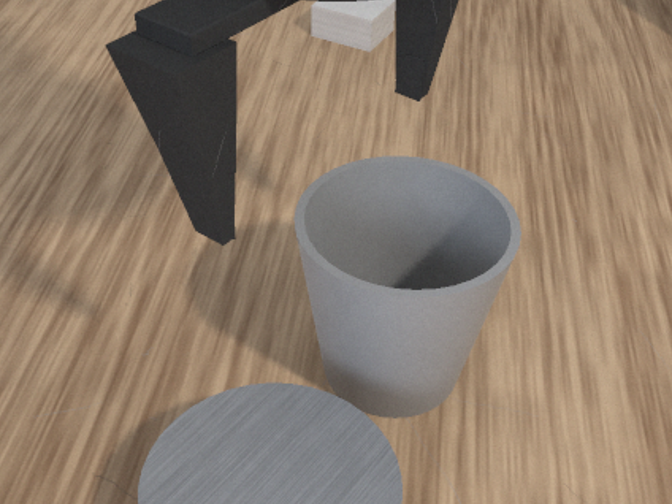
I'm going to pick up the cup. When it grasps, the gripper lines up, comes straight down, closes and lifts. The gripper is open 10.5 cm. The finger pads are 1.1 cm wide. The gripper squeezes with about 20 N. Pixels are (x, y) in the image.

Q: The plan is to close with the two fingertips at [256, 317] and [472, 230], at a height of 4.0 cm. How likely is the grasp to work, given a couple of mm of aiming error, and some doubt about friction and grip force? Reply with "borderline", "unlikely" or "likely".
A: likely
